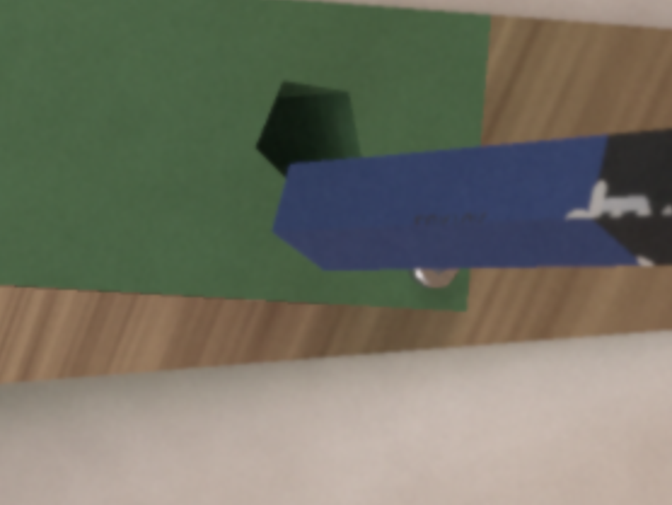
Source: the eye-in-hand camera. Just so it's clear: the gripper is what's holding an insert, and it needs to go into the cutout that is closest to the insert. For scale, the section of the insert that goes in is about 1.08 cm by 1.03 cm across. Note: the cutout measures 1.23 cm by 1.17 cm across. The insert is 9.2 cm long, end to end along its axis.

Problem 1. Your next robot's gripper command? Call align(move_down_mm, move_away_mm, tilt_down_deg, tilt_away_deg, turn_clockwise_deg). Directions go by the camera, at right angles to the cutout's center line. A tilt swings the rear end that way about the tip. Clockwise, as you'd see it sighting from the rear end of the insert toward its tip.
align(-7.6, 5.4, 2, -1, 6)
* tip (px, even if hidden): (319, 212)
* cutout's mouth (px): (311, 136)
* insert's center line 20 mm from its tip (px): (442, 205)
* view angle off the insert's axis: 31 deg
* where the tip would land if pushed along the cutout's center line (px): (265, 212)
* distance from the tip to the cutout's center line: 9 mm
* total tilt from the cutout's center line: 2 deg
